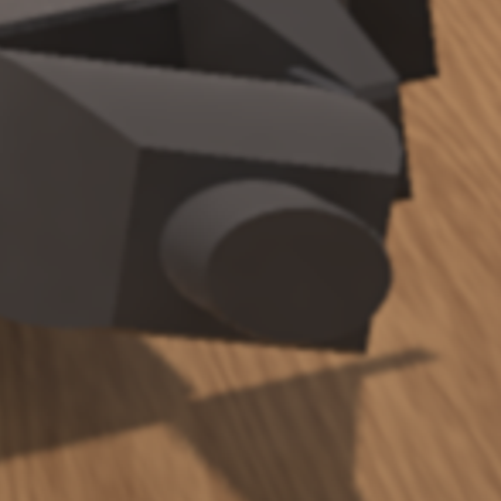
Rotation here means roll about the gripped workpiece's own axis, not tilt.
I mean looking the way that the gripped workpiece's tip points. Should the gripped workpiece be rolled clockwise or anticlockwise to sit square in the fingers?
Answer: Clockwise
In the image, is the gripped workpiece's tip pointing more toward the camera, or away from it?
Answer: Toward
